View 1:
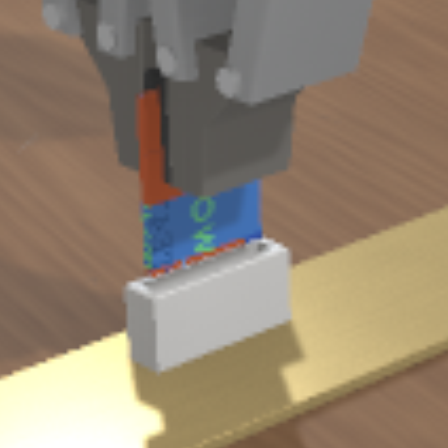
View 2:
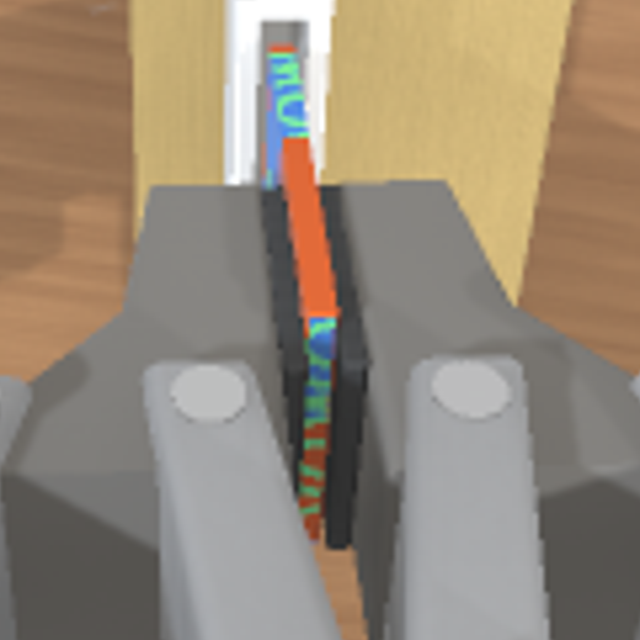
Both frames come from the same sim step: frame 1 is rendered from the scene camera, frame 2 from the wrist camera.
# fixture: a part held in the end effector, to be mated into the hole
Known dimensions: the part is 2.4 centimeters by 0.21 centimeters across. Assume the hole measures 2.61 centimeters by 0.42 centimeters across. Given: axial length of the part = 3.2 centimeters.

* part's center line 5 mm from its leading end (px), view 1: (203, 229)
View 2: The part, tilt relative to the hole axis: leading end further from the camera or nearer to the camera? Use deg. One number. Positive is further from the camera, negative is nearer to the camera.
0.3
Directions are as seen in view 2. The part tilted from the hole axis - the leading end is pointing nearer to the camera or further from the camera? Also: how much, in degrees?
further, 0.3°
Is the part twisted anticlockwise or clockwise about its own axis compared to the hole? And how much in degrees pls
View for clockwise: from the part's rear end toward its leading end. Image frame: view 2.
0.0°
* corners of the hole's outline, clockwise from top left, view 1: (140, 284), (257, 240), (273, 247), (155, 291)
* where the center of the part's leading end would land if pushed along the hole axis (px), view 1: (204, 265)
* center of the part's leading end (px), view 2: (276, 156)
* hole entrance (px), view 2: (279, 141)
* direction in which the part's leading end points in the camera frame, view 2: [0.00, -0.57, 0.82]
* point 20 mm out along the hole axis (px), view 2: (301, 298)
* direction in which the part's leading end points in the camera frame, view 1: [0.02, 0.92, 0.40]
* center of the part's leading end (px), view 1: (204, 256)
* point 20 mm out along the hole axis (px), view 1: (203, 155)
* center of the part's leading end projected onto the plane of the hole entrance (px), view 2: (274, 145)
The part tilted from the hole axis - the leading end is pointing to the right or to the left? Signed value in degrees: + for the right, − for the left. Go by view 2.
0.1
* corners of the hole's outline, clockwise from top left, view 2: (259, 19), (310, 18), (296, 249), (251, 250)
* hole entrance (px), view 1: (207, 265)
